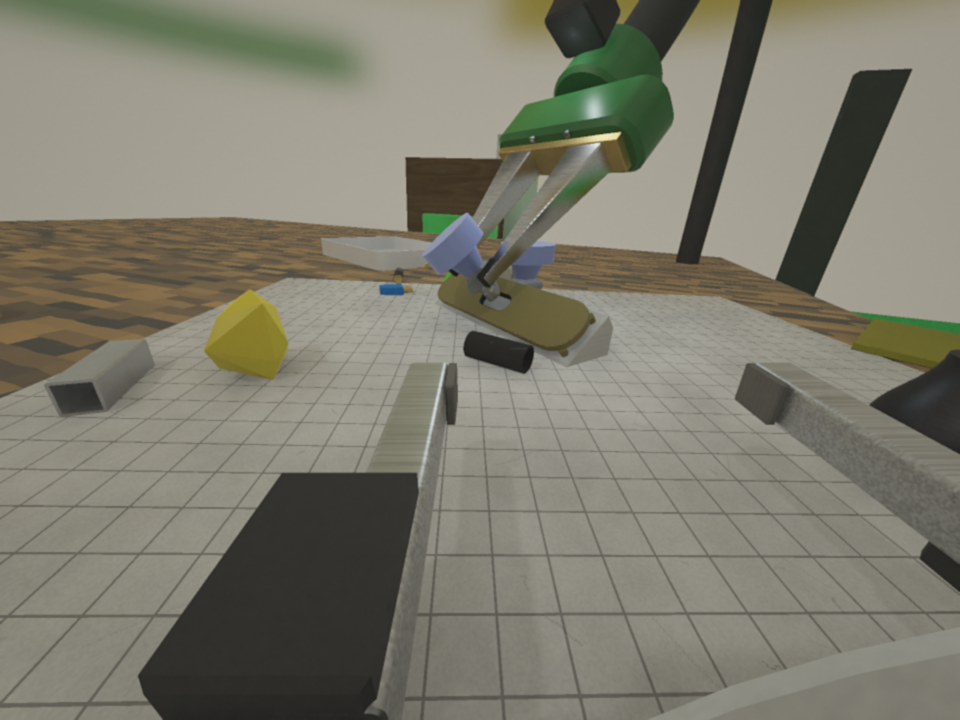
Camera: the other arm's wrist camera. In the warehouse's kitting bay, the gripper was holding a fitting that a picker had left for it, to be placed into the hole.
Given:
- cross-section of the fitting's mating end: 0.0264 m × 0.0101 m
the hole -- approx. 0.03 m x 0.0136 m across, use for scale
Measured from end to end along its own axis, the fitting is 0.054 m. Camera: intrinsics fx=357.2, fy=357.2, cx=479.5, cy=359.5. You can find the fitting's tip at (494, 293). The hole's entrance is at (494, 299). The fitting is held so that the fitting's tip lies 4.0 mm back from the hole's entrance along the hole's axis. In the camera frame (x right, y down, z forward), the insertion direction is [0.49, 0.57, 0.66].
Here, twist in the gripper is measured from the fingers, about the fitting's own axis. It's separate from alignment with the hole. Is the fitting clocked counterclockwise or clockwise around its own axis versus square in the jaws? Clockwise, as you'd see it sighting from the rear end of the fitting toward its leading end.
Clockwise
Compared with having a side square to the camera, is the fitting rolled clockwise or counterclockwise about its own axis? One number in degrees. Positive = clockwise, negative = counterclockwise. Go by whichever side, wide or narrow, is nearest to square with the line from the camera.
+10
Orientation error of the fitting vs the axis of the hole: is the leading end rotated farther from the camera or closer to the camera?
Closer
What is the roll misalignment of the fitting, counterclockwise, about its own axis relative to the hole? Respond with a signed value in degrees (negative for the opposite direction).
-29
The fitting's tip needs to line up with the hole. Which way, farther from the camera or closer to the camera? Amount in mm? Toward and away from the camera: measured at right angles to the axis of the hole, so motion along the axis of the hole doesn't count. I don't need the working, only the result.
Closer, 1.0 mm
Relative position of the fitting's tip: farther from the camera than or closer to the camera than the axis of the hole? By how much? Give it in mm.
Farther, 1.0 mm
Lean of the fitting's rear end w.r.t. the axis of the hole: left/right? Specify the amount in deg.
Left, 6°
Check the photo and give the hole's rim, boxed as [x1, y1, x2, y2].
[480, 290, 510, 309]
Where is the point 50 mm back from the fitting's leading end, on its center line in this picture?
(449, 239)
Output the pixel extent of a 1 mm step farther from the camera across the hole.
0.8
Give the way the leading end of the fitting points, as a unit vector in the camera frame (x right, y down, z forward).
[0.64, 0.67, 0.38]
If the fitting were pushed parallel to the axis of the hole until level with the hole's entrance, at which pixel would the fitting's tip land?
(496, 297)
